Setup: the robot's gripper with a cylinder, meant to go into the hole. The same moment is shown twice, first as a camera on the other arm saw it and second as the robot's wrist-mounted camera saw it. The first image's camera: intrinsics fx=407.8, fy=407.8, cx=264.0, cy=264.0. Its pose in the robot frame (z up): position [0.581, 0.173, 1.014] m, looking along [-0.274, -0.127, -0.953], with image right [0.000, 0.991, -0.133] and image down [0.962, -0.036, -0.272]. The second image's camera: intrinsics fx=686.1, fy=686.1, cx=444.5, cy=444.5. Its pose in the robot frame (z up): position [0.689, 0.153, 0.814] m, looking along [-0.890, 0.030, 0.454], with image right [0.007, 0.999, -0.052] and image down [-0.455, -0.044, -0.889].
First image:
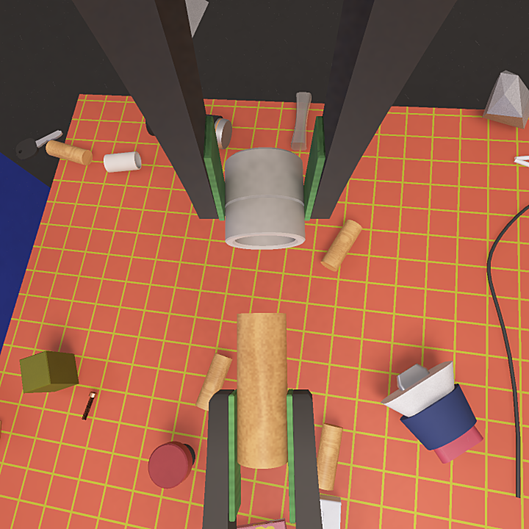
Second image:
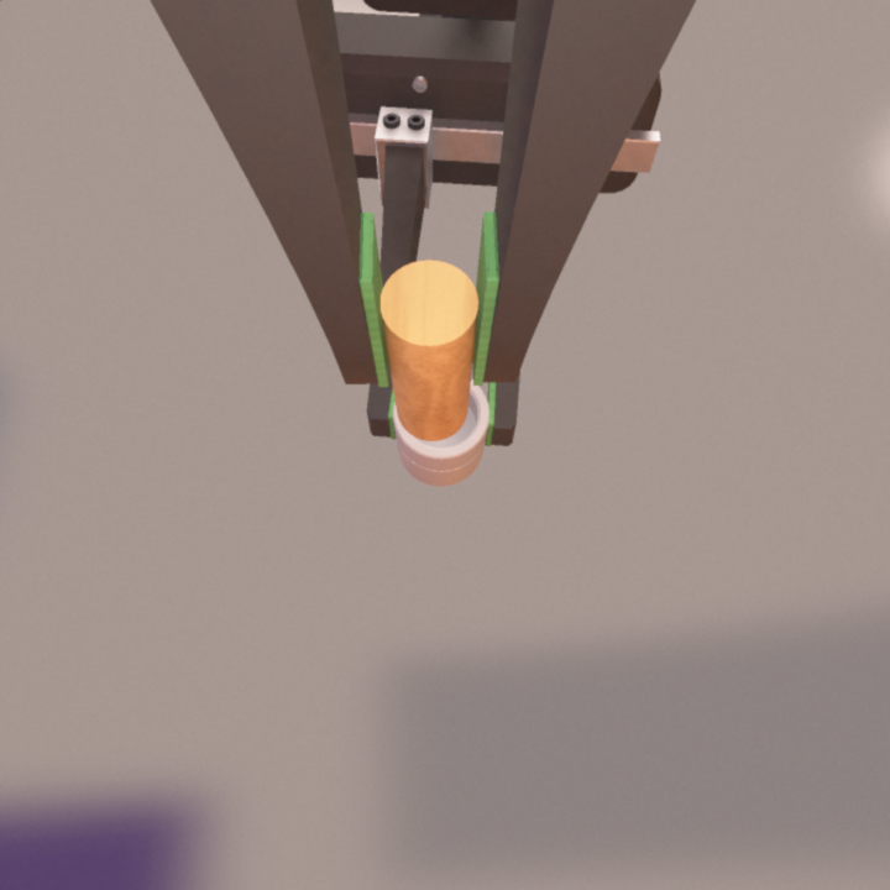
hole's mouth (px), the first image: (265, 242)
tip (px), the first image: (261, 313)
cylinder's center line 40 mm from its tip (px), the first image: (262, 448)
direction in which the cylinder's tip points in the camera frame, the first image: [-0.01, -0.99, 0.15]
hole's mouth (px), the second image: (441, 412)
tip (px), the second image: (432, 407)
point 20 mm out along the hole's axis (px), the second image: (442, 378)
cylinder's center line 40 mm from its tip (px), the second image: (429, 312)
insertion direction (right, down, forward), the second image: [-0.01, 0.33, 0.94]
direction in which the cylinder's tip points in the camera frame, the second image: [-0.01, 0.33, 0.94]
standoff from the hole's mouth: 21.1 mm
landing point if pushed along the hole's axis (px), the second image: (432, 441)
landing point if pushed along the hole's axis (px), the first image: (260, 247)
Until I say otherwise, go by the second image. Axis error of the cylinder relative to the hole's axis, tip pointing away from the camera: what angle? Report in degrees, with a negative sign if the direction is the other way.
0.0
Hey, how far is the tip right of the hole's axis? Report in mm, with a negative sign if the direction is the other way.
-2.1
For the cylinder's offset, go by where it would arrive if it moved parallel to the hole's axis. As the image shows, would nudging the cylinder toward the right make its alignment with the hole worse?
No
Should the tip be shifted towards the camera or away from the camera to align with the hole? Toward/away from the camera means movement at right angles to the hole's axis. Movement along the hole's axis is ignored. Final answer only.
away
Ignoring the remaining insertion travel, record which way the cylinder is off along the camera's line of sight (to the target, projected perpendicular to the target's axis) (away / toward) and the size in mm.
Toward, 7.6 mm
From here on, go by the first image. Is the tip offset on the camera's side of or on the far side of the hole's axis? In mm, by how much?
far side, 7.7 mm
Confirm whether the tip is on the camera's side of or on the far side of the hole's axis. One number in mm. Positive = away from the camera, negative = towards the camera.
7.7
